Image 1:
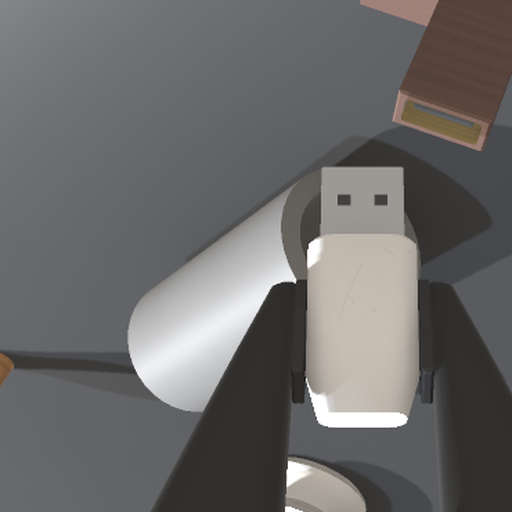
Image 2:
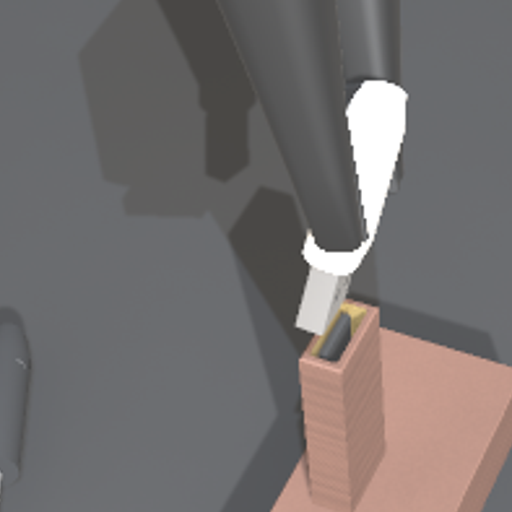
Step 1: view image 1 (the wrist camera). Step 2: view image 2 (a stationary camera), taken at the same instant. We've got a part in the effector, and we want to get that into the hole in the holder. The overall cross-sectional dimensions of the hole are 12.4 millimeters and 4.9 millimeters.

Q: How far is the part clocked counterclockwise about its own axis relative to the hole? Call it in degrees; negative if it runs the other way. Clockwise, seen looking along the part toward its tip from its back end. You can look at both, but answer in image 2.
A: 6
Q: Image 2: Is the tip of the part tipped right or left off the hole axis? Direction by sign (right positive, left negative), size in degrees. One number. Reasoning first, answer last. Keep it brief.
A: Tip at (320, 313)
30 mm back along its center line: (365, 146)
If it were straight, that would be at (308, 173)
The difference has a component of 59.7 px right
At about 6.95 px/mm, that's 59.7 / 6.95 = 8.6 mm
Its back end leans asin(8.6 / 30) = 17° that way, so its tip points left
Answer: -17
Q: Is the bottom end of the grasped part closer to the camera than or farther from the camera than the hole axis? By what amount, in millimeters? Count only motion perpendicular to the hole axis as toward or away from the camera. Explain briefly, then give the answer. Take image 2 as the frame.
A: Image 2: tip at (320, 313), hole at (339, 332)
Image 1: tip at (362, 173), hole at (440, 122)
Let g be the gap along the axis, d the offset away from image 2's camera, and s the offset to the right in image 2
s ≈ -2.8 mm
In image 2 it looks 3.1 mm out along the axis: 0.66 g + 0.75 d + 0.01 s = 3.1
In image 1 it looks 11.3 mm out along the axis: 0.75 g - 0.35 d + 0.56 s = 11.3
Solving: g = 13.5 mm, d = -7.7 mm
Answer: 7.7 mm closer
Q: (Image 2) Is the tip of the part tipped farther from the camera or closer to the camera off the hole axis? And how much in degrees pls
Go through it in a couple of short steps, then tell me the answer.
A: If it were straight, the part would be seen about 42° from end-on
It's seen about 57° from end-on
Its back end leans 57 - 42 = 15° farther from the camera, so its tip points closer to the camera
Answer: 15 degrees closer
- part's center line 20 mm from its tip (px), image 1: (362, 297)
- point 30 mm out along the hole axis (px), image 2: (329, 201)
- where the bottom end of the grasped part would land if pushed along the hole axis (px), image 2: (324, 369)
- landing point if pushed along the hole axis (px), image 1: (390, 110)
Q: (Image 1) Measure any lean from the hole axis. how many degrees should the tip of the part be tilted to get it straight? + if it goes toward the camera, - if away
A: -7°
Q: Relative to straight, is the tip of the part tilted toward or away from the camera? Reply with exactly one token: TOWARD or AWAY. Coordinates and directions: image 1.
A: TOWARD
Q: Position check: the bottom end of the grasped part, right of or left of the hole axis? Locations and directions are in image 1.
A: left
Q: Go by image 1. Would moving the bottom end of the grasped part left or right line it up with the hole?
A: right
